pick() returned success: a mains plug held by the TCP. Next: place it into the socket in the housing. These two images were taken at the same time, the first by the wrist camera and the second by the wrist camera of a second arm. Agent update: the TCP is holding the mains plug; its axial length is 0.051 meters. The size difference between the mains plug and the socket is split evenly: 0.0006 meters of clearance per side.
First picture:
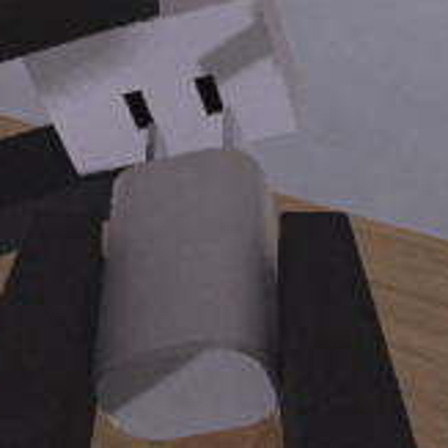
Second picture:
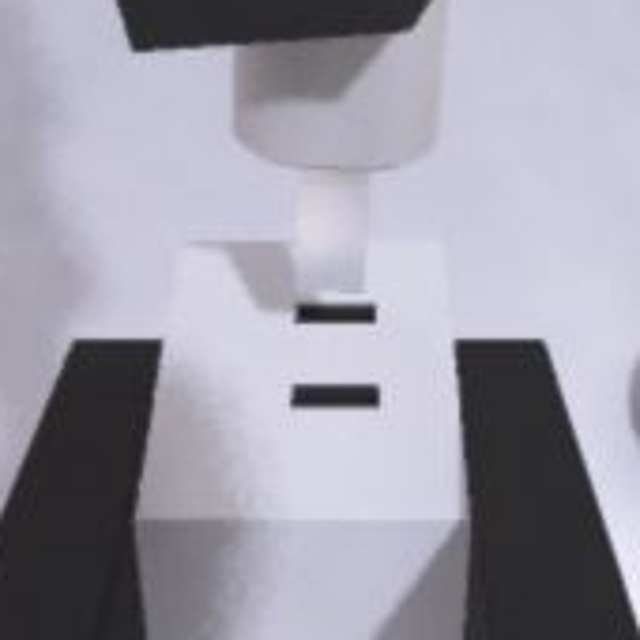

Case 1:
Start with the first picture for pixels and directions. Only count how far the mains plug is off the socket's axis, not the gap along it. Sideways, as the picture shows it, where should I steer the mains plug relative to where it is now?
Further left
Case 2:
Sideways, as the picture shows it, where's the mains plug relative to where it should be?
Too far right
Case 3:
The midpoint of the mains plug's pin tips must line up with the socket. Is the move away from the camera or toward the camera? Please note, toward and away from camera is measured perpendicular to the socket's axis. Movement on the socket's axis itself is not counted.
Away
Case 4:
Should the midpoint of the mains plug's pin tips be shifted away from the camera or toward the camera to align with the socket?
Away
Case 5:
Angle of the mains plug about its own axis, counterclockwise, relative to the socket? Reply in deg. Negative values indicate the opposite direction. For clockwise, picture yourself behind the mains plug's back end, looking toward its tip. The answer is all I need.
0
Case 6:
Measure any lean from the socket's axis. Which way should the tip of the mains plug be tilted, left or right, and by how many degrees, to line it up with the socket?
Right, 2 degrees
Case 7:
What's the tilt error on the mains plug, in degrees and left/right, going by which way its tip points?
2° left
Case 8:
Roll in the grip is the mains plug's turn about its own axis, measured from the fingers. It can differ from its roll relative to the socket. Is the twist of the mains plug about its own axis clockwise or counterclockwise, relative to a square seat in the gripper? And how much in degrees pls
Counterclockwise, 17°
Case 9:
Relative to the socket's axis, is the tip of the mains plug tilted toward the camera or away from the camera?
Toward
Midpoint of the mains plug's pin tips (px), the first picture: [195, 127]
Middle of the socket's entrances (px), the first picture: [174, 102]
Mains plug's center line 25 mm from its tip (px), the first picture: [192, 240]
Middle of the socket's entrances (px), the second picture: [335, 353]
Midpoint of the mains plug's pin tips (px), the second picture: [329, 251]
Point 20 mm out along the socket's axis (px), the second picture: [334, 178]
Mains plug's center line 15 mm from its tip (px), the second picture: [335, 114]
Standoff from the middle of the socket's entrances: 8.8 mm
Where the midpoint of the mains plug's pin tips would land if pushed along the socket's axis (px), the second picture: [330, 324]
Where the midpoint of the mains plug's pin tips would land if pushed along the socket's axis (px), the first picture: [198, 95]
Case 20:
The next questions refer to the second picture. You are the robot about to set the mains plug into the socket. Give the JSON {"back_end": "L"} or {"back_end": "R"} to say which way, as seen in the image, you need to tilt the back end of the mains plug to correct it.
{"back_end": "L"}
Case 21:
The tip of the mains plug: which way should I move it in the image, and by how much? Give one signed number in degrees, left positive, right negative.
-2°
